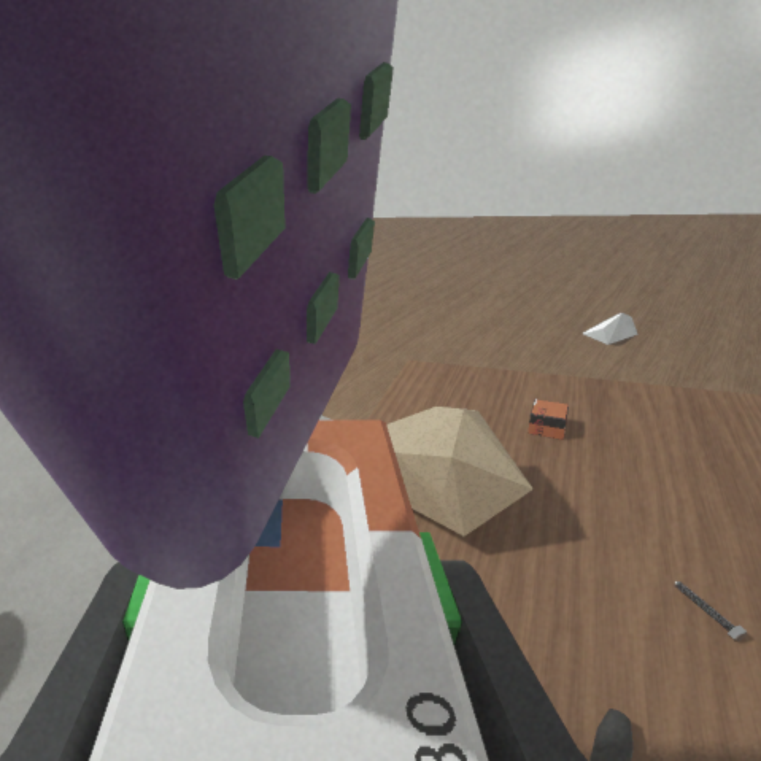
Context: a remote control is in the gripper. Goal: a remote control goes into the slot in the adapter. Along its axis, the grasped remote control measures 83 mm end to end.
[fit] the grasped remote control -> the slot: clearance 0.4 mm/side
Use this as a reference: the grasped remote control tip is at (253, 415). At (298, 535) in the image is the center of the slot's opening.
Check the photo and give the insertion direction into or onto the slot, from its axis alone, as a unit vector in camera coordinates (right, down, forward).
[0.00, 0.88, 0.48]

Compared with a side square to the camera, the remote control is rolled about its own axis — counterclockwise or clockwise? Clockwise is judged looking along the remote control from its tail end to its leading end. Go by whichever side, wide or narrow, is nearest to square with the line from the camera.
clockwise

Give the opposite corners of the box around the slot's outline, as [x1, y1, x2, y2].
[225, 443, 371, 705]

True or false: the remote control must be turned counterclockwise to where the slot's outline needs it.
True

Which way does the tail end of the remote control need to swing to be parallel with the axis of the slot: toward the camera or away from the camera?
away

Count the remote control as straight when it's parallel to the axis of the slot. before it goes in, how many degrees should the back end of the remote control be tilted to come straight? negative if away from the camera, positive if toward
-17°

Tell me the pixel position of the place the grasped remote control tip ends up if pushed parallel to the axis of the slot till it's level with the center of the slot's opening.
(259, 536)

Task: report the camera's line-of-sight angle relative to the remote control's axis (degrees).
40°

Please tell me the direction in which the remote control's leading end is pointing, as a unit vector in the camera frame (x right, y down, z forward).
[0.02, 0.69, 0.72]

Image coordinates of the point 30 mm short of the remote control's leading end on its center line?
(215, 113)

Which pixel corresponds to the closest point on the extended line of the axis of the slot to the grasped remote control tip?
(299, 414)
